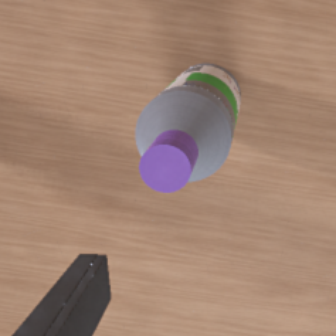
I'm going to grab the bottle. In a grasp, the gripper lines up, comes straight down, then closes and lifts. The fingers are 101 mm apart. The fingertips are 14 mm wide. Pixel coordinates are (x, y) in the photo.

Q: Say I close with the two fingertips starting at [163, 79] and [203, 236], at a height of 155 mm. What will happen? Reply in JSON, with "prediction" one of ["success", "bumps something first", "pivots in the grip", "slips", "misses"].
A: {"prediction": "success"}
